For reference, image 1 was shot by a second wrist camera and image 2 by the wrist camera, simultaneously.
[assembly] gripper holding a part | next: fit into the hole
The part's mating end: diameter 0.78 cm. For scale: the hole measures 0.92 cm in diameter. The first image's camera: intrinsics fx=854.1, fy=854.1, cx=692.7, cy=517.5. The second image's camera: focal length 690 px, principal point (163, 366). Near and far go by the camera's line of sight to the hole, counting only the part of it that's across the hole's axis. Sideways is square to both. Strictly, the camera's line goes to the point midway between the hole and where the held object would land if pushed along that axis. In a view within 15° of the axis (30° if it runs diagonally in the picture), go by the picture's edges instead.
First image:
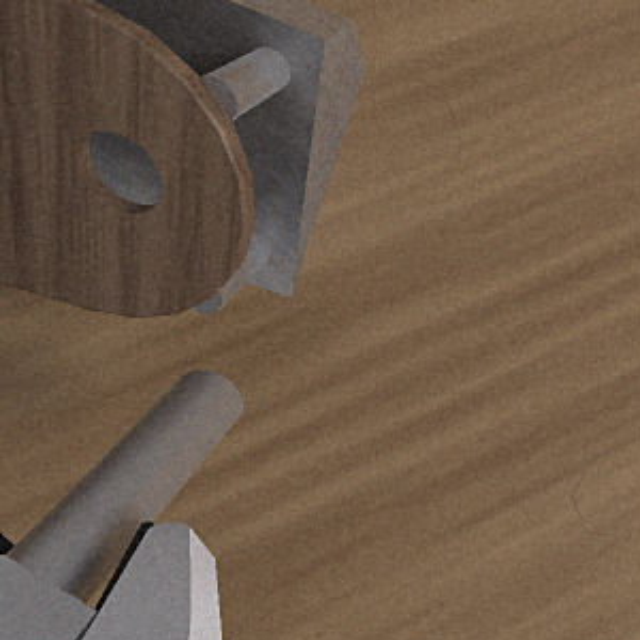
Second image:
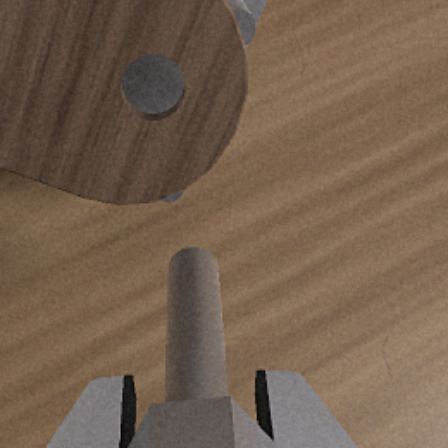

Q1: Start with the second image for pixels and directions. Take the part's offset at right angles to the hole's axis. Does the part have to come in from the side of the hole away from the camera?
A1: Yes

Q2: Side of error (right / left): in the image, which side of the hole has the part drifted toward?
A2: Right

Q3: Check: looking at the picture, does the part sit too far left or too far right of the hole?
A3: Too far right

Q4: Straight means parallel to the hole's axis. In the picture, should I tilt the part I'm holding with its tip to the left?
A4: Yes
